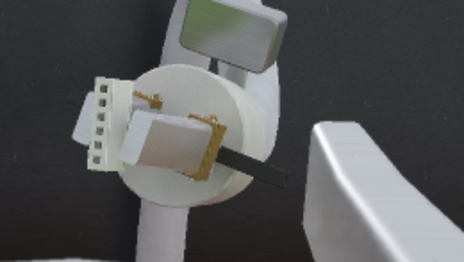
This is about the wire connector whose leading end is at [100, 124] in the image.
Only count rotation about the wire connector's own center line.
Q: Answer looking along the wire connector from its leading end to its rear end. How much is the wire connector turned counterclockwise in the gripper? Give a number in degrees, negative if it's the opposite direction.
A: +15.0
